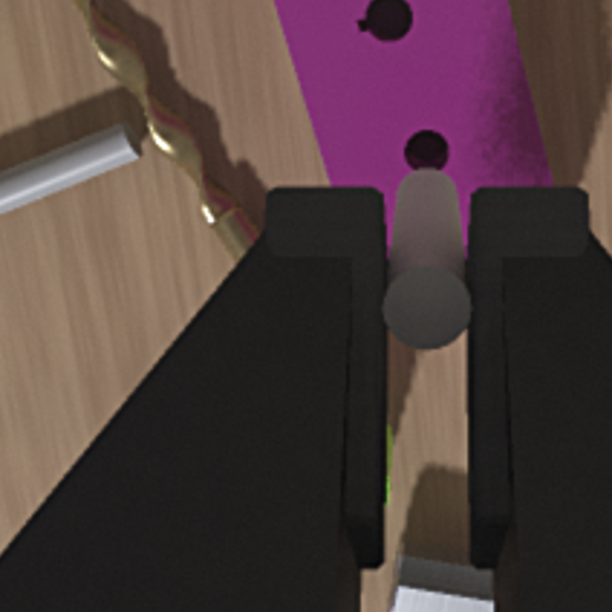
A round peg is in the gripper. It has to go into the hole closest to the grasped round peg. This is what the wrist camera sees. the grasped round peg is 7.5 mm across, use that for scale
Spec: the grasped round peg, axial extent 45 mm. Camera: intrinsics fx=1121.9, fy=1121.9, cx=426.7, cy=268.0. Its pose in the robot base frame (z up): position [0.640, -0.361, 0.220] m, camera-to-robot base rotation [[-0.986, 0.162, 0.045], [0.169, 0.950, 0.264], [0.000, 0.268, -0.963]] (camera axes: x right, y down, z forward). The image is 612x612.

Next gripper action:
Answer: Shift the round peg 4.3 mm down in the image. Then push it straight in.
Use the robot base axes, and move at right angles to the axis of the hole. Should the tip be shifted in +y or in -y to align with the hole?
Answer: +y
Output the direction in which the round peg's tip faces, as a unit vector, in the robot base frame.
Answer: [0.00, 0.00, -1.00]
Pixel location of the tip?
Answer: (427,198)
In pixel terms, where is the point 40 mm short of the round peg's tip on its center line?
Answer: (427,291)
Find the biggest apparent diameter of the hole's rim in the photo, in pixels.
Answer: 45 px
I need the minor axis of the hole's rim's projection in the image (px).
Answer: 45 px
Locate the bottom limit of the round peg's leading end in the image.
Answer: (427,227)
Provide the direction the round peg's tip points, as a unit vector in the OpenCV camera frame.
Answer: [0.00, -0.27, 0.96]
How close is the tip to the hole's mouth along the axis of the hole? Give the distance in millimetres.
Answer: Unclear when looking along the axis: probably 51 to 72 mm. A look from the side would help.
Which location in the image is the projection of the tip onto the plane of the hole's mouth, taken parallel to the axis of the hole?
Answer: (427,127)
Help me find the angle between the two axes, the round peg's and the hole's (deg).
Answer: 0°
